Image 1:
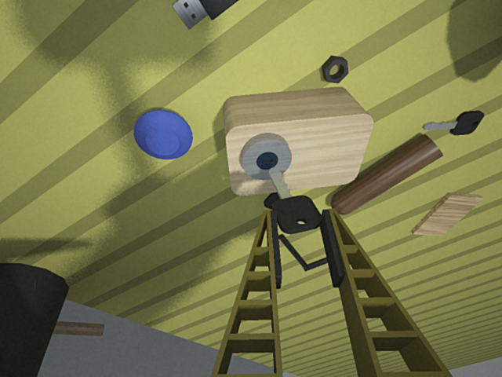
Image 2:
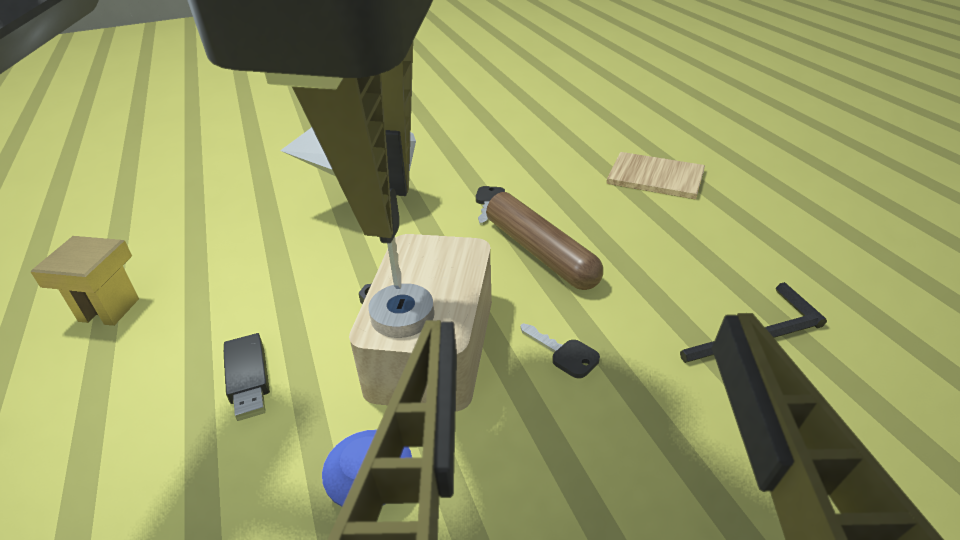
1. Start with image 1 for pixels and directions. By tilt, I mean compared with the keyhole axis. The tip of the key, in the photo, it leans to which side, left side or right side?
left
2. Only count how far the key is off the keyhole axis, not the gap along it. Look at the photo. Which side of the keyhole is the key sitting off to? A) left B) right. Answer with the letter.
B
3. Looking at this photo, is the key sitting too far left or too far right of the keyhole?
It's sitting too far right.
